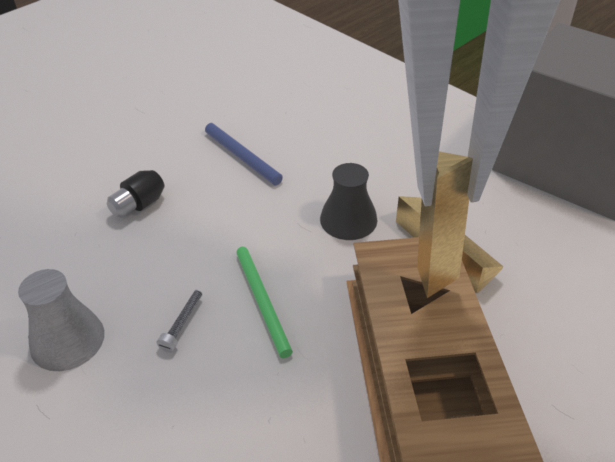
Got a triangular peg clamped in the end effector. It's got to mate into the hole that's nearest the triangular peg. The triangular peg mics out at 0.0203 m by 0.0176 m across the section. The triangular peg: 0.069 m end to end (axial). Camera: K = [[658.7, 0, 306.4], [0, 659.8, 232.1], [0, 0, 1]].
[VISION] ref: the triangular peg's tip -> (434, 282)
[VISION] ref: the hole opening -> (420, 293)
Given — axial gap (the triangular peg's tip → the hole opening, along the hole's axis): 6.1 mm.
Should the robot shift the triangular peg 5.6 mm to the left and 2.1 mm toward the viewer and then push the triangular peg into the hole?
No. Swing the triangular peg's rear end 2° to the right, pivoting on its tip. Then make that move, and slide it straight in.

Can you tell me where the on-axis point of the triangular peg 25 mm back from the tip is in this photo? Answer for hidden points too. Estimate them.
(438, 242)

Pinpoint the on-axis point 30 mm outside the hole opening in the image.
(426, 245)

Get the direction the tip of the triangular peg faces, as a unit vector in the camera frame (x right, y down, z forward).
[0.06, 0.75, 0.65]

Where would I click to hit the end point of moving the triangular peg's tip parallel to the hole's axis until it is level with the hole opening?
(432, 291)

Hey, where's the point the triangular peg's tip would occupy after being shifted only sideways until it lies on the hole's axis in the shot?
(421, 283)

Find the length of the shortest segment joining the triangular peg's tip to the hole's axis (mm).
6.0 mm
